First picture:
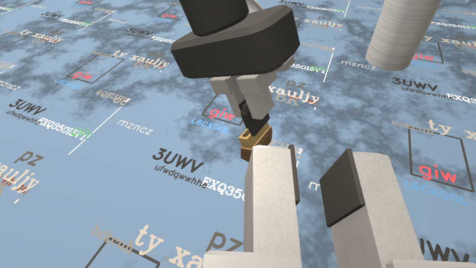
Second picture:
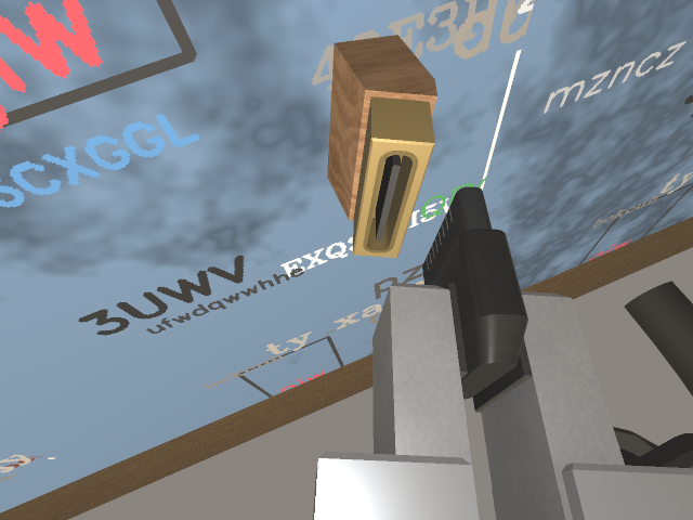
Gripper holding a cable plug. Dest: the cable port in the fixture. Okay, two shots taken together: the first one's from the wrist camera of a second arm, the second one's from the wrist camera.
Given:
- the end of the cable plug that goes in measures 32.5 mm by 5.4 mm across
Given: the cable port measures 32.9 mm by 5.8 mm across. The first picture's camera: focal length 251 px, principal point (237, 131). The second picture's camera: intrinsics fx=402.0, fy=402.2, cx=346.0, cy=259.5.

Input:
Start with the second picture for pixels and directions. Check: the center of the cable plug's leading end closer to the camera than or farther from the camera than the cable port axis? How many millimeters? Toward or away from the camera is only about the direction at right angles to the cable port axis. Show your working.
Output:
The second picture: leading end at (448, 233), cable port at (386, 209)
The first picture: leading end at (260, 126), cable port at (252, 127)
Let g be the gap along the axis, d the offset away from the second picture's camera, and s the offset to the right in the second picture
s ≈ 13.5 mm
In the second picture it looks 6.2 mm out along the axis: 0.76 g + 0.65 d - 0.06 s = 6.2
In the first picture it looks -2.6 mm out along the axis: 0.86 g - 0.44 d - 0.26 s = -2.6
Solving: g = 4.1 mm, d = 6.0 mm
Final answer: 6.0 mm farther
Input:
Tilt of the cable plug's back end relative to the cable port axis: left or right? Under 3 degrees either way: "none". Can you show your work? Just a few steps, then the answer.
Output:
Leading end at (448, 233)
30 mm back along its center line: (470, 360)
If it were straight, that would be at (465, 358)
The difference has a component of 5.2 px right
At about 5.4 px/mm, that's 5.2 / 5.4 = 1.0 mm
Its back end leans asin(1.0 / 30) = 2° that way, so its leading end points left
Final answer: none
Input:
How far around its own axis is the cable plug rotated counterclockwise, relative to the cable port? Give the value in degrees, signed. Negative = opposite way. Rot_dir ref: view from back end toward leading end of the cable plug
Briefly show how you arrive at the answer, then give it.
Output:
Across its leading end, its midline runs from (436, 233) to (459, 234)
Matched to the cable port, that would run from (436, 233) to (459, 234)
So it's rolled about 0°
Final answer: 0
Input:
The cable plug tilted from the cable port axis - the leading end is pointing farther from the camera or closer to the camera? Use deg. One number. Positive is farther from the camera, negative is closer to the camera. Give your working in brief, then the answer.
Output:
If it were straight, the cable plug would be seen about 53° from end-on
It's seen about 56° from end-on
Its back end leans 56 - 53 = 3° farther from the camera, so its leading end points closer to the camera
Final answer: -3
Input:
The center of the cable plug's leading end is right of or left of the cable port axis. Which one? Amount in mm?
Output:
13.5 mm right
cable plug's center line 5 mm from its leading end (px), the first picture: (259, 122)
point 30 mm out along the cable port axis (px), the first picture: (243, 104)
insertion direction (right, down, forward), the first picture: [0.35, 0.79, 0.51]
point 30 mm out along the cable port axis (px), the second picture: (390, 329)
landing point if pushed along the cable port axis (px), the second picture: (446, 219)
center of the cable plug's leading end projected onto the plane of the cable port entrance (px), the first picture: (262, 129)
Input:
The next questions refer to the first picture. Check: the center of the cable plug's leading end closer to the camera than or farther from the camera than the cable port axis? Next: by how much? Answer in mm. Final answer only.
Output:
11.8 mm closer
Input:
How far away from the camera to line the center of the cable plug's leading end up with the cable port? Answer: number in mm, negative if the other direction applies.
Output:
+11.8
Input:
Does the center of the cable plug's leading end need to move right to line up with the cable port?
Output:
no
